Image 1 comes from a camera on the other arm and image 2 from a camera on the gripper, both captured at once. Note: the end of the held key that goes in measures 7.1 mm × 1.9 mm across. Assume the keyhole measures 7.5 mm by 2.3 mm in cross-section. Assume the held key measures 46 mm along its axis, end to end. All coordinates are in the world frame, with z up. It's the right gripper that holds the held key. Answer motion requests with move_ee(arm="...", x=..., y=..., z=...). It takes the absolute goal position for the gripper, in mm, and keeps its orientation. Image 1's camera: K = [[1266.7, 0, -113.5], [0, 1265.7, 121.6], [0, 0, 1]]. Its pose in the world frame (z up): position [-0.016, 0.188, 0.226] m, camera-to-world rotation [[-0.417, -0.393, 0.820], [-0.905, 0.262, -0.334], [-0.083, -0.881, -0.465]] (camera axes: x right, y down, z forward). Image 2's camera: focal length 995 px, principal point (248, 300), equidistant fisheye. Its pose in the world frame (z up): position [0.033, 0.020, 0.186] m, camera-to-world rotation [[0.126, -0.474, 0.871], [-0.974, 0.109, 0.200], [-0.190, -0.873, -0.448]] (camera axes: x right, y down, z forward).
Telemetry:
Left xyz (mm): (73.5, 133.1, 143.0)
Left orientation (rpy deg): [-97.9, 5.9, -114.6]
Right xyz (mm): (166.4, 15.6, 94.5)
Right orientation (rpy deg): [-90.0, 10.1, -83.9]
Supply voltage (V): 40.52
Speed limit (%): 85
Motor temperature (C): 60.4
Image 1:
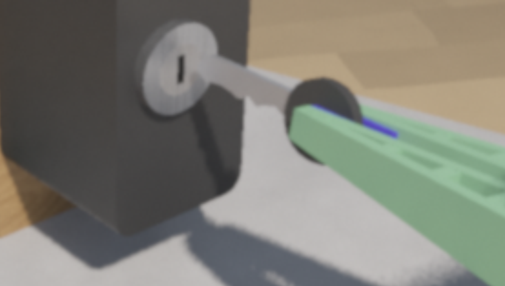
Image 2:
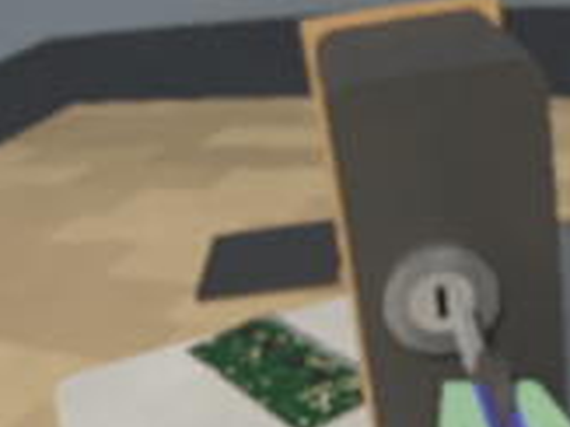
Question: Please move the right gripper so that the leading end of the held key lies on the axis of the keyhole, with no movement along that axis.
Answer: move_ee(arm="right", x=166.2, y=17.5, z=92.3)
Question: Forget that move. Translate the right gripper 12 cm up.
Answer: move_ee(arm="right", x=166.4, y=15.6, z=214.5)
